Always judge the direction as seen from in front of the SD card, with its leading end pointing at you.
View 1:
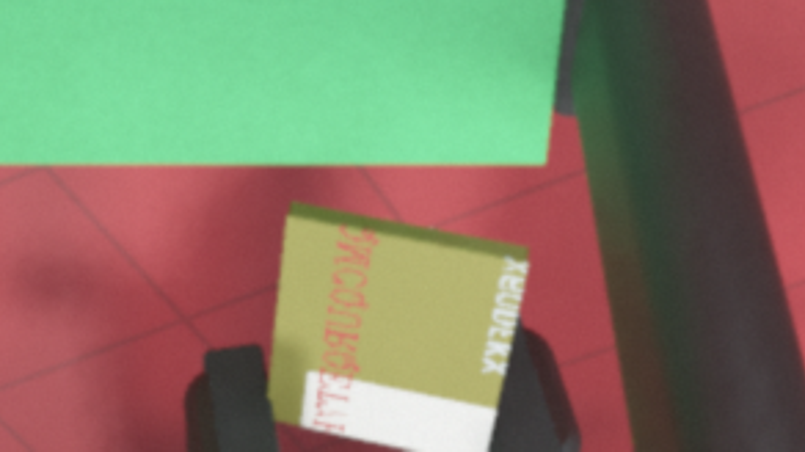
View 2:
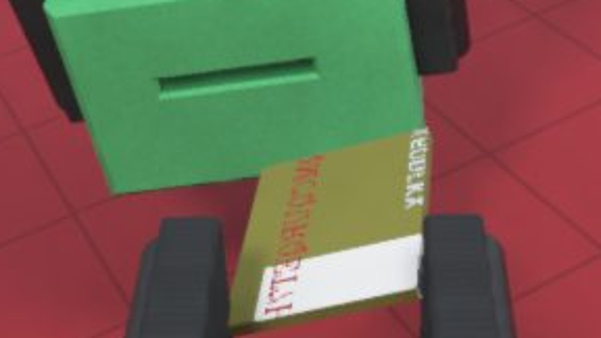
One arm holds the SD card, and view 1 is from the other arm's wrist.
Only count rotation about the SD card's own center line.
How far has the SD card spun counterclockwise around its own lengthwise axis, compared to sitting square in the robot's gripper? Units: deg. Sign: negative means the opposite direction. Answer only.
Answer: -19.1
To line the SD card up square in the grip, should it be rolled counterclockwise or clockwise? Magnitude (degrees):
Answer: 19.1° counterclockwise
